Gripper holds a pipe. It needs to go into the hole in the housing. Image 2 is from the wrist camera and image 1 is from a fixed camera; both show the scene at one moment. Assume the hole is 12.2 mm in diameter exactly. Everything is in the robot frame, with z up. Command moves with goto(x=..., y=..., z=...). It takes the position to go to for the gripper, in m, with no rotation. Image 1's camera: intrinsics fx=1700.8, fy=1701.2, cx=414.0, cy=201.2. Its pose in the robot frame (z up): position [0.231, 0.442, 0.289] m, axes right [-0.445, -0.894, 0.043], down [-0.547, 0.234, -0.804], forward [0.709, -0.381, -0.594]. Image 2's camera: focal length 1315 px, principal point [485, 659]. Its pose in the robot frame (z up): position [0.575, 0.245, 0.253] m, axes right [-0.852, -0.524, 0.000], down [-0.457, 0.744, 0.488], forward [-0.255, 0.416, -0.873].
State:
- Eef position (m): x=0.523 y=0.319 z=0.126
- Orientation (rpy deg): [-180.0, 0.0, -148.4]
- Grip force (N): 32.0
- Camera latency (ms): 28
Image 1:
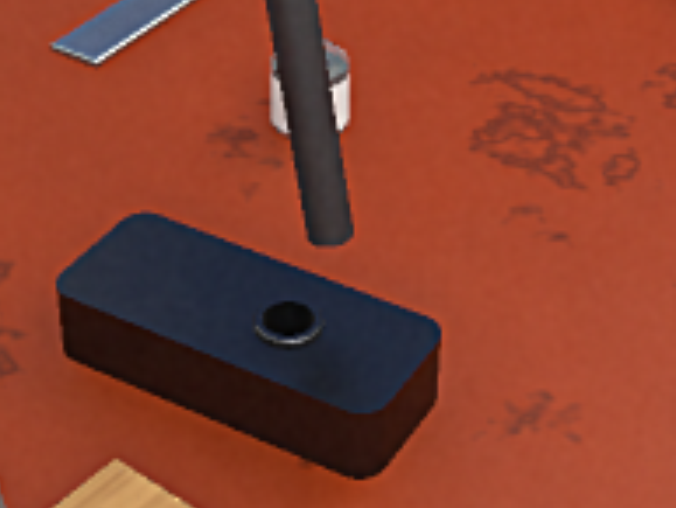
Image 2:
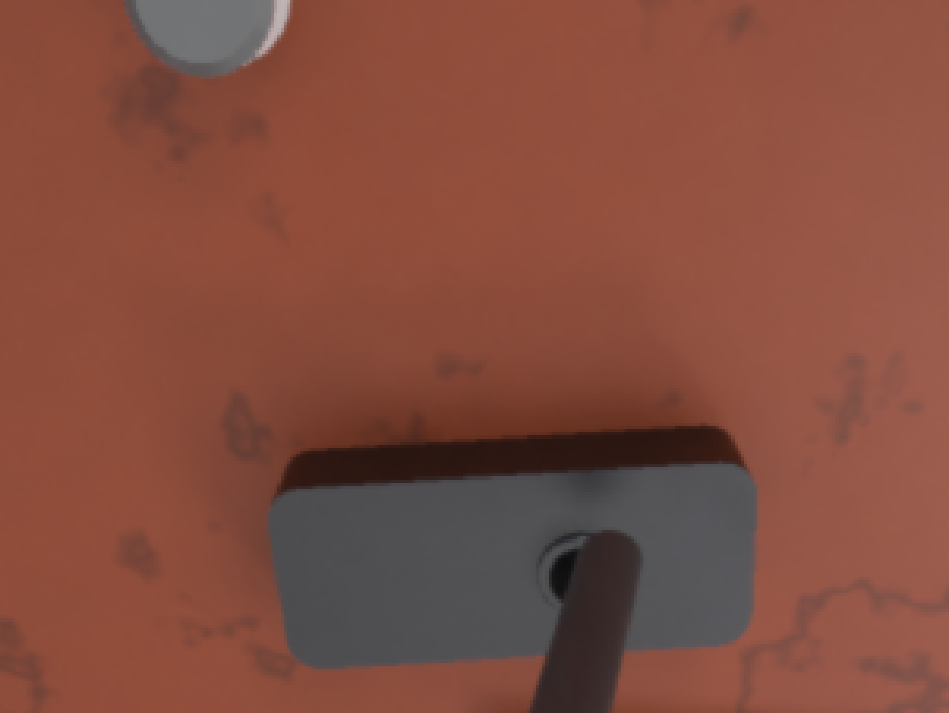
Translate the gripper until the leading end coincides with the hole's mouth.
goto(x=0.520, y=0.331, z=0.108)
